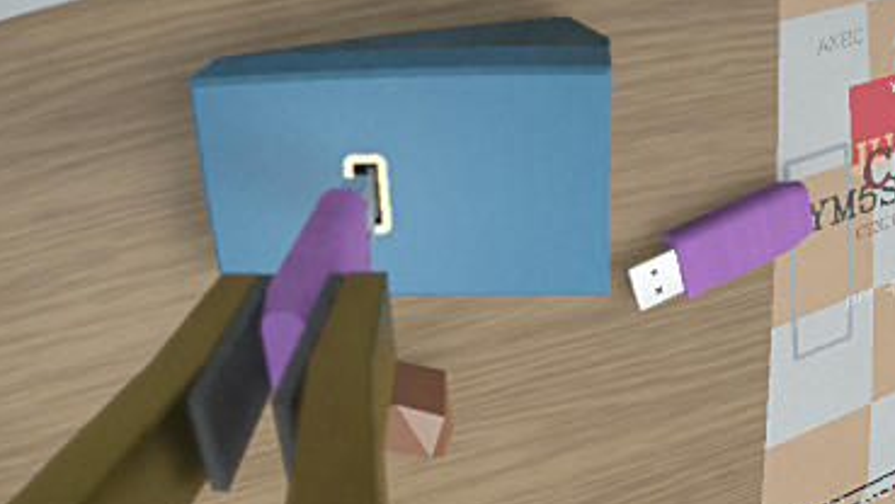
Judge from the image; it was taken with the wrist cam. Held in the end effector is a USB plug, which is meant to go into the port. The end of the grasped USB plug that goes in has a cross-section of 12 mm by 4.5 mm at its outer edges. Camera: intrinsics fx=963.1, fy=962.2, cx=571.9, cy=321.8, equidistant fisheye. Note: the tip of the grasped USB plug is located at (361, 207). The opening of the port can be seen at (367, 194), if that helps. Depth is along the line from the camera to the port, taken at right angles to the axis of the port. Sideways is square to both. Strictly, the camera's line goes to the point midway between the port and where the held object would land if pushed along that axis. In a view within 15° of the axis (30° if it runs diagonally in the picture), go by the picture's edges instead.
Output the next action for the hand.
It's lined up and straight, so guide it straight in.
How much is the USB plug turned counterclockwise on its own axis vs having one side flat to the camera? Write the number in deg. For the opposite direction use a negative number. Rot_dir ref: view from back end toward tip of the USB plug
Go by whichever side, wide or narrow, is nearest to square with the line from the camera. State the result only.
29.3
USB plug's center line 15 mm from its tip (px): (343, 245)
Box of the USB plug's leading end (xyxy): [345, 175, 376, 239]
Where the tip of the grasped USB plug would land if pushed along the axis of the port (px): (367, 195)
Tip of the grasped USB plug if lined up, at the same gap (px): (361, 207)
